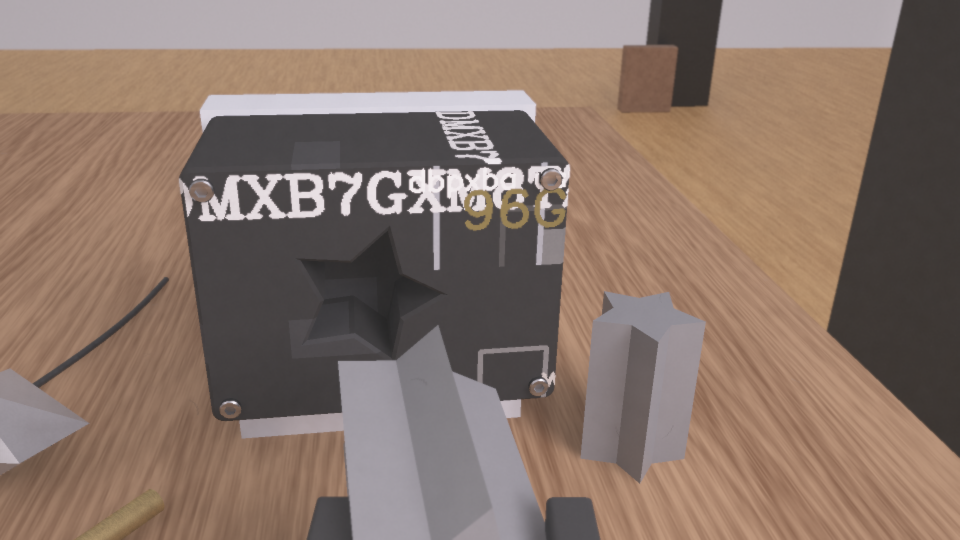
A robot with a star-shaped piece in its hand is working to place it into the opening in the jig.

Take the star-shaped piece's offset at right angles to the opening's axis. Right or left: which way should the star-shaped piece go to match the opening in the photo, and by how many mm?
Left, 8.4 mm
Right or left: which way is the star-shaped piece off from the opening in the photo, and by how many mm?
Right, 8.4 mm
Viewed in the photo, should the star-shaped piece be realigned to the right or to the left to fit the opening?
Left
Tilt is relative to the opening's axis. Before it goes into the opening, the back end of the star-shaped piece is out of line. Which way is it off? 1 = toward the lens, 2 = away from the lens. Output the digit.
2
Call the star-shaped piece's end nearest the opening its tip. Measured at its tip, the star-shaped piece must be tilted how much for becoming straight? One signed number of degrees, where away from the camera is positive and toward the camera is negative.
+3°
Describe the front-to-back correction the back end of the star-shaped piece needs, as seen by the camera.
Leaning toward the camera
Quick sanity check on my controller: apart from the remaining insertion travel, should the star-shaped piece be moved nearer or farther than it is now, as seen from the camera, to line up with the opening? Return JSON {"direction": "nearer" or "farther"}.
{"direction": "nearer"}
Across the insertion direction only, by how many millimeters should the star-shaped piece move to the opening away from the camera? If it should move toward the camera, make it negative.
-2.8 mm
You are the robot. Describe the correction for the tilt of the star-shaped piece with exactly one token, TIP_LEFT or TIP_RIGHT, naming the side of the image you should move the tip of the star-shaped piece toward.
TIP_RIGHT
